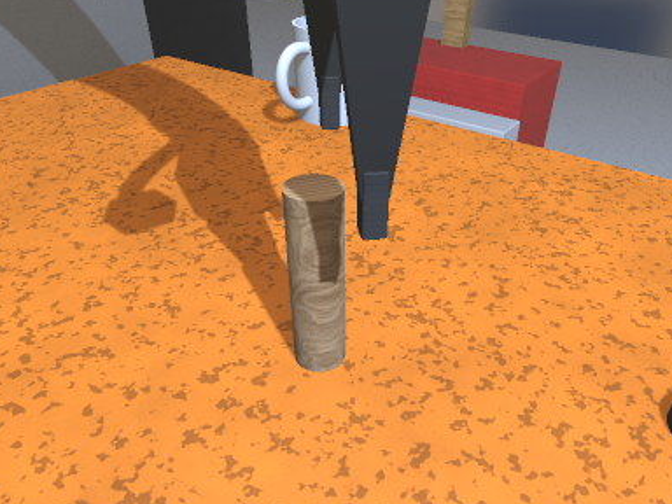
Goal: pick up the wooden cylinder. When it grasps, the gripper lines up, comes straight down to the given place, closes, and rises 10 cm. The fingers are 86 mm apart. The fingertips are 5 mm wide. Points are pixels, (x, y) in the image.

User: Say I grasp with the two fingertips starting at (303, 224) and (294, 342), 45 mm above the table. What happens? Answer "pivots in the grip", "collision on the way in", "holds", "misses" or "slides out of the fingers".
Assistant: holds
